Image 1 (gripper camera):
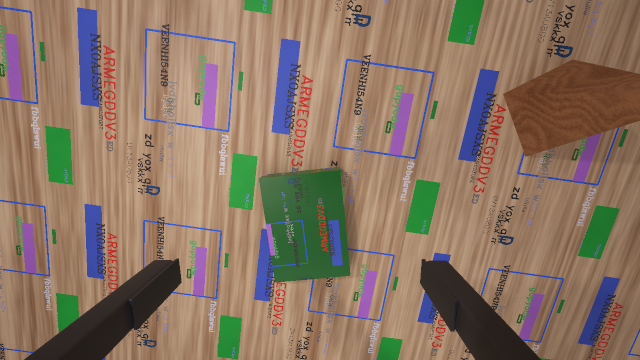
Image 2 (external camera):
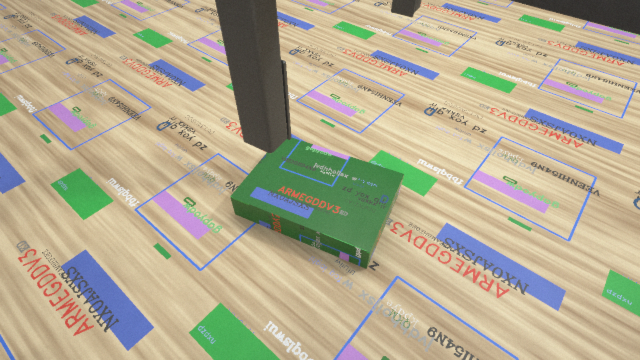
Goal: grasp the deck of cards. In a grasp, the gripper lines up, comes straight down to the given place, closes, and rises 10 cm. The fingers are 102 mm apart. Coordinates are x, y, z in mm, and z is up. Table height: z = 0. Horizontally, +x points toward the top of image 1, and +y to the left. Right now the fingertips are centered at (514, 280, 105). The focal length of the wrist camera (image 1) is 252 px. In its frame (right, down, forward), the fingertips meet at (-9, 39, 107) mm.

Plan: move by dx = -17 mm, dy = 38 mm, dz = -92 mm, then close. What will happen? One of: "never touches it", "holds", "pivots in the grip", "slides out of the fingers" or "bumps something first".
bumps something first

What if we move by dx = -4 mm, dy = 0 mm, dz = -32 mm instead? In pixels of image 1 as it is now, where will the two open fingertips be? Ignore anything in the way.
(213, 245) and (398, 245)

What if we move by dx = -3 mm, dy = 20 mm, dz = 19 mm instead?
(96, 306) and (383, 307)

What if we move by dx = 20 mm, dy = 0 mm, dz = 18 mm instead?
(146, 246) and (444, 246)

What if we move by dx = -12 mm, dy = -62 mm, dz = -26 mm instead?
(325, 264) and (518, 264)

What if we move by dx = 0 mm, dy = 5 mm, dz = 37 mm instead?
(89, 342) and (454, 344)

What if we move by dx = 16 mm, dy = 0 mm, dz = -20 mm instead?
(199, 218) and (407, 218)

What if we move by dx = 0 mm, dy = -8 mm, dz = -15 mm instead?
(213, 253) and (425, 254)
